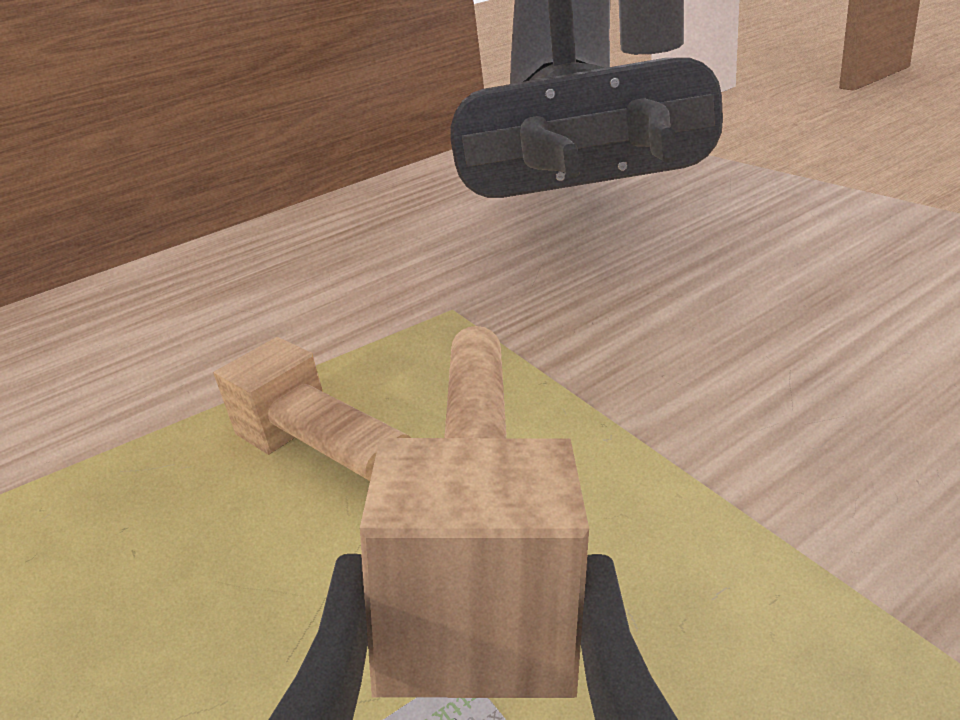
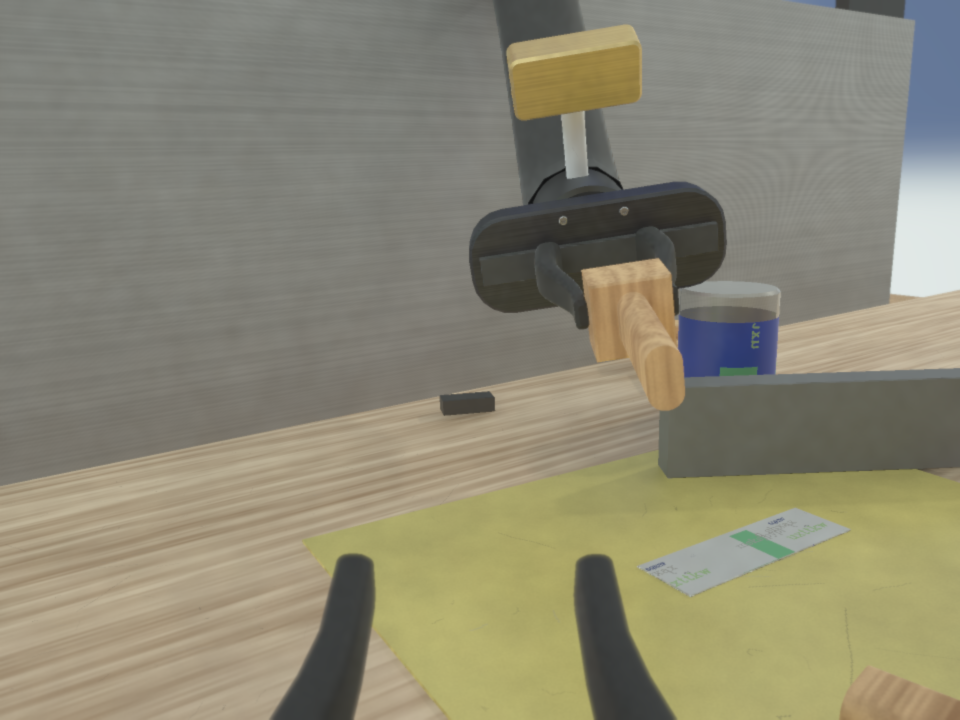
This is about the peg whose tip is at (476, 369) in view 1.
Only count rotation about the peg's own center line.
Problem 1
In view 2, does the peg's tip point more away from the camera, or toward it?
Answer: toward

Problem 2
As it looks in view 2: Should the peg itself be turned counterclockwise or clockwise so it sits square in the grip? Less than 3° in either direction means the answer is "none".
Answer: none
